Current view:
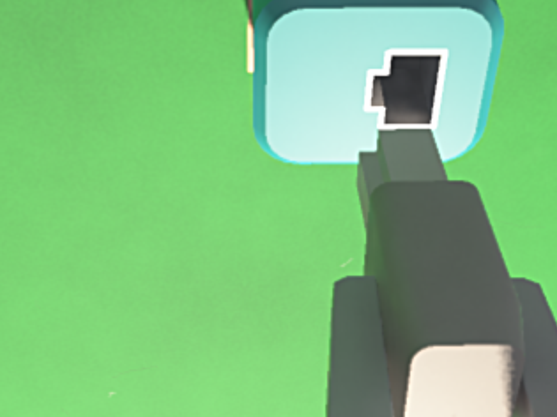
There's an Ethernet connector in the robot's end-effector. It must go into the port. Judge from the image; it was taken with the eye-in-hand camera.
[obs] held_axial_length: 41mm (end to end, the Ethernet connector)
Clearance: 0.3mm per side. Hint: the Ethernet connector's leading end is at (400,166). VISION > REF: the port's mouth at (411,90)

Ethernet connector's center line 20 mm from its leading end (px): (425,262)
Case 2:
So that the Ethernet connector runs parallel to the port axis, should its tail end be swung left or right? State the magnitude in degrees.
Left, 3°
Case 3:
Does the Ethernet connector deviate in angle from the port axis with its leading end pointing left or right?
Left
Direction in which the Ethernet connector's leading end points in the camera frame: [-0.02, -0.60, 0.80]
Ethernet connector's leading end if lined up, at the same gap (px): (429,176)
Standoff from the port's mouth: 0.019 m
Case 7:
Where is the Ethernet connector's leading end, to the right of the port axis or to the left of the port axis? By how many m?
Left, 0.003 m
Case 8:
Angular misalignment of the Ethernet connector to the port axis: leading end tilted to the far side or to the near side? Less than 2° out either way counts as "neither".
Far side
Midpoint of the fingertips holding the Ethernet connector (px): (432,289)
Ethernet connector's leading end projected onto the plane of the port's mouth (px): (385,80)
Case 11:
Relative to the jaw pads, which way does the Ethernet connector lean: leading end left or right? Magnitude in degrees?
Left, 2°
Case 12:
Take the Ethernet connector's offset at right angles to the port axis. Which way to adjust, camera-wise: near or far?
Far.
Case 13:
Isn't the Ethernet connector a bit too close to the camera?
Yes
